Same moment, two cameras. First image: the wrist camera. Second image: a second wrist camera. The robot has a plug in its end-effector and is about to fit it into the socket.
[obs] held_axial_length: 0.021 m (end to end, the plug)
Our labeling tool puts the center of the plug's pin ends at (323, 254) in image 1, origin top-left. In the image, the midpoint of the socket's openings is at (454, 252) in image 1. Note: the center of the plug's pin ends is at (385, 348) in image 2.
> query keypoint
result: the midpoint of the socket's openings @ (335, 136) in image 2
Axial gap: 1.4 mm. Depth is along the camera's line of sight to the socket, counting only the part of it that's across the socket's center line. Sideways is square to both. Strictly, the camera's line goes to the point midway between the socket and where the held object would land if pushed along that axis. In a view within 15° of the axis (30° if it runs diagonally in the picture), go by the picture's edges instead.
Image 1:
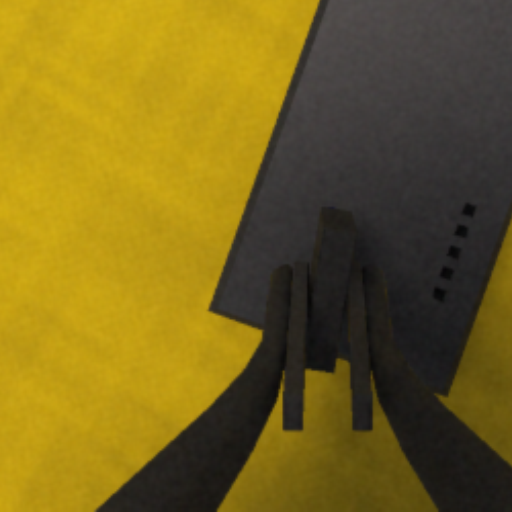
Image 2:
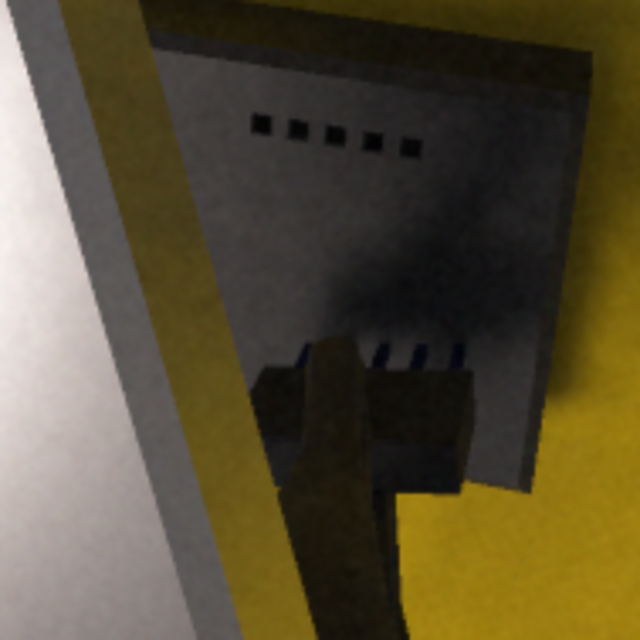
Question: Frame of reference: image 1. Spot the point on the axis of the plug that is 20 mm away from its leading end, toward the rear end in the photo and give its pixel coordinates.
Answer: (328, 298)
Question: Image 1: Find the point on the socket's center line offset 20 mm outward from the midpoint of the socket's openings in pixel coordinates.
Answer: (477, 294)
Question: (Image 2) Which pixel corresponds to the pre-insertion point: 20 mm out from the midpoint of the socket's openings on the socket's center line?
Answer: (284, 222)
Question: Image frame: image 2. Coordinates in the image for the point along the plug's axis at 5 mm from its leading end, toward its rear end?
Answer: (376, 372)
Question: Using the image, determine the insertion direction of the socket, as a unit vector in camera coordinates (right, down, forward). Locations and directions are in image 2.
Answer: [0.19, -0.23, 0.96]
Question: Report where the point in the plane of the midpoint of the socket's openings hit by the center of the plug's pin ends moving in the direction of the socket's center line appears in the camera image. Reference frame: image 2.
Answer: (387, 340)
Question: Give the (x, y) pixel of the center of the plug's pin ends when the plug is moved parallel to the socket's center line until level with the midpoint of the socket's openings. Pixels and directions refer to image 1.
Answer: (323, 252)
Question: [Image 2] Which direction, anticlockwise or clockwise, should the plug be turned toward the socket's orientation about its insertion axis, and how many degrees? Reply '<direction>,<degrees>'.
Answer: clockwise,10
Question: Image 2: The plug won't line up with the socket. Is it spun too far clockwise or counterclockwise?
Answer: It's spun 10° too far counterclockwise.
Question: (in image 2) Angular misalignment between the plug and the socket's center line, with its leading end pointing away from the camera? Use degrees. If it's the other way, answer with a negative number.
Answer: +2
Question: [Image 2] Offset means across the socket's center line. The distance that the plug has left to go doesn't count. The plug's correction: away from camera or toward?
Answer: Toward the camera.
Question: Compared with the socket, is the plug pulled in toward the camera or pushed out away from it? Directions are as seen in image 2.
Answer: Pushed out
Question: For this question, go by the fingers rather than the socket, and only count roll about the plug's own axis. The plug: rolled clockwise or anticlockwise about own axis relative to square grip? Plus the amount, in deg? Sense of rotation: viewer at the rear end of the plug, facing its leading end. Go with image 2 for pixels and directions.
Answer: clockwise, 10°
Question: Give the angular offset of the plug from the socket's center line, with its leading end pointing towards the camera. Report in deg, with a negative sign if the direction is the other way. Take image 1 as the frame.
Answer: +1
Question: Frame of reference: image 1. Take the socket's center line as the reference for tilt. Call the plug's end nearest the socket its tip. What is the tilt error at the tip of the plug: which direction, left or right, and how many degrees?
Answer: Left, 2°
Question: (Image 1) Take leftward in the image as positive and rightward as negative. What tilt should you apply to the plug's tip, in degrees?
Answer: -2°
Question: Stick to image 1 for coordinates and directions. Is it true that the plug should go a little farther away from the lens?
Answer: Yes
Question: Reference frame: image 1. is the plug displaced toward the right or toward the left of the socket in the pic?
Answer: toward the left
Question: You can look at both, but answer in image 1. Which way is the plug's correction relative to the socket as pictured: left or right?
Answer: Right
